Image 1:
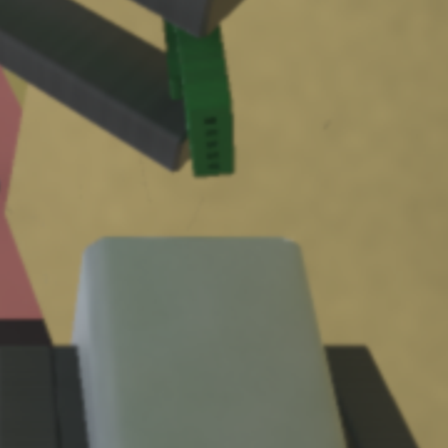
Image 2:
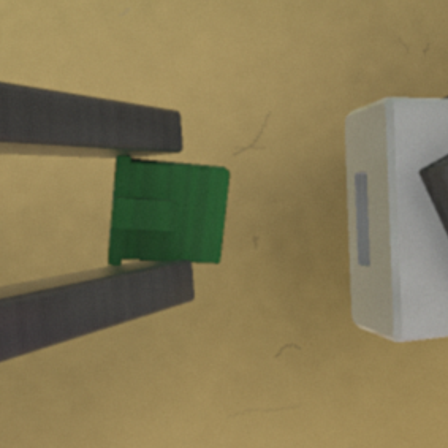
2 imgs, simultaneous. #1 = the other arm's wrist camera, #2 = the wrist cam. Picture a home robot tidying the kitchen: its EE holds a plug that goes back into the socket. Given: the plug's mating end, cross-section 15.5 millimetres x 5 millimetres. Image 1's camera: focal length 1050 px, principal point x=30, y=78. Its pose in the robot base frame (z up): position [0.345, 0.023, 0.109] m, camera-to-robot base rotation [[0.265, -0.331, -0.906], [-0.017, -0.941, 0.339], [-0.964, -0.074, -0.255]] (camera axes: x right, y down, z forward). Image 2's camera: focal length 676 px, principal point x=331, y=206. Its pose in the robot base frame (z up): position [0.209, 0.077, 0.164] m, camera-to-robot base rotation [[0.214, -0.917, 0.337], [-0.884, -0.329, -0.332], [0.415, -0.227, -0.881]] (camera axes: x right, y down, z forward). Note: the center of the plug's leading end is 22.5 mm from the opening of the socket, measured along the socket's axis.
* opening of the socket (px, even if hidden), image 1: x=188, y=334
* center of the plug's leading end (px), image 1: x=212, y=144
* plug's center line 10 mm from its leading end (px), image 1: x=202, y=71
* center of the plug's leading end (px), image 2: x=223, y=215
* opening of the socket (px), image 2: x=362, y=219
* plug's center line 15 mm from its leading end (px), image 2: x=127, y=208
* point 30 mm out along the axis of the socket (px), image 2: x=181, y=226
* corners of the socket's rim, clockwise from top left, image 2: x=354, y=173, x=366, y=171, x=370, y=267, x=357, y=265
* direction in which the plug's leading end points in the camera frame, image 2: [0.94, 0.07, 0.35]
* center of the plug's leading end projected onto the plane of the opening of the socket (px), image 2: x=350, y=210
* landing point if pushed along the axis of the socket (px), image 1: x=242, y=326
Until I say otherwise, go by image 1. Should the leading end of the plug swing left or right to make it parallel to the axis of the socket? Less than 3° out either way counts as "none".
none
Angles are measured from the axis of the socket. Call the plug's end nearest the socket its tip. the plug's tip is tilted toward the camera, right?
no
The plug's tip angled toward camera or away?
away
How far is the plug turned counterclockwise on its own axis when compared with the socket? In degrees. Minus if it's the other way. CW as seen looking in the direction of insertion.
-12
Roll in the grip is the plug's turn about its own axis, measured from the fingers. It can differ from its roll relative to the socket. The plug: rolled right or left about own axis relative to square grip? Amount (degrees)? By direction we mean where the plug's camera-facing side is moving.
left, 12°
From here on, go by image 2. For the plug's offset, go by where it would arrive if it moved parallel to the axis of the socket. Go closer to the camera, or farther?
Closer.
